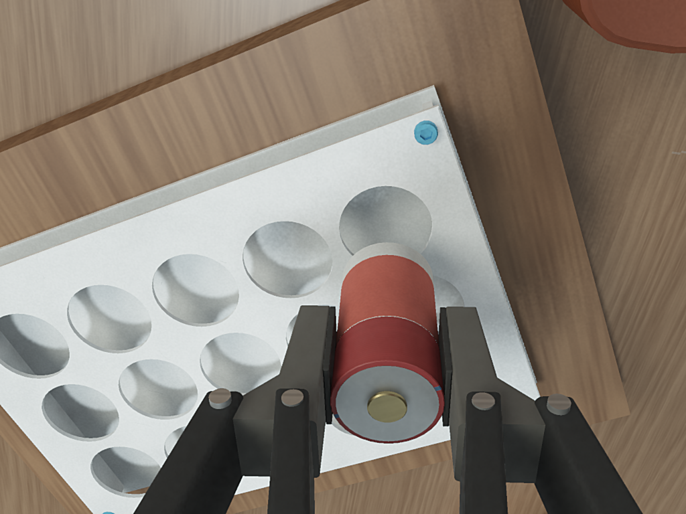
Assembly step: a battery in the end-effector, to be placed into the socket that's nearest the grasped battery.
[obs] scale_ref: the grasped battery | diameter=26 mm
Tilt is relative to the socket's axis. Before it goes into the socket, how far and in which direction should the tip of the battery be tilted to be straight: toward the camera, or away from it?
1.7° away from the camera

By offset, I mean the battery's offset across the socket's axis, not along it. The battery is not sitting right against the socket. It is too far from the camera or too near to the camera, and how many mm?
Too far from the camera, by 10.4 mm.

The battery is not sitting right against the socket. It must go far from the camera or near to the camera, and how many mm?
Near to the camera, by 10.4 mm.

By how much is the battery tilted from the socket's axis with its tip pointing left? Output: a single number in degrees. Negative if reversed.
-0.8
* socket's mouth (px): (385, 228)
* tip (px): (387, 280)
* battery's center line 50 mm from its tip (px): (387, 405)
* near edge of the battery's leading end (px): (386, 241)
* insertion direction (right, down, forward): [0.04, -0.51, 0.86]
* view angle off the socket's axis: 28.5 deg
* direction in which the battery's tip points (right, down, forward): [0.05, -0.54, 0.84]
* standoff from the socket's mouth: 1.21 cm
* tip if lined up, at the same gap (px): (386, 248)
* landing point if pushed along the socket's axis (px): (387, 258)
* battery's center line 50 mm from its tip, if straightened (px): (390, 400)
